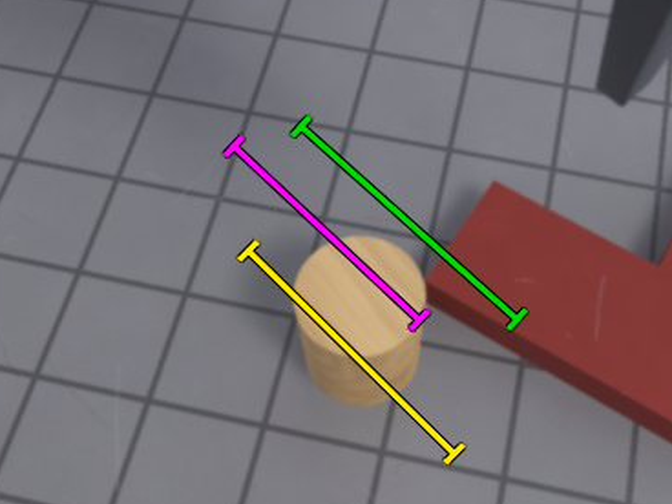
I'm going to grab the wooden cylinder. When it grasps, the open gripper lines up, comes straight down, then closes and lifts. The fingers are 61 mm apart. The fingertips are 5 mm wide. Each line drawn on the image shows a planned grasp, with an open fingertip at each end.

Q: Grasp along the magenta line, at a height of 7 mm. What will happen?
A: A finger hits the wooden cylinder on the way in.
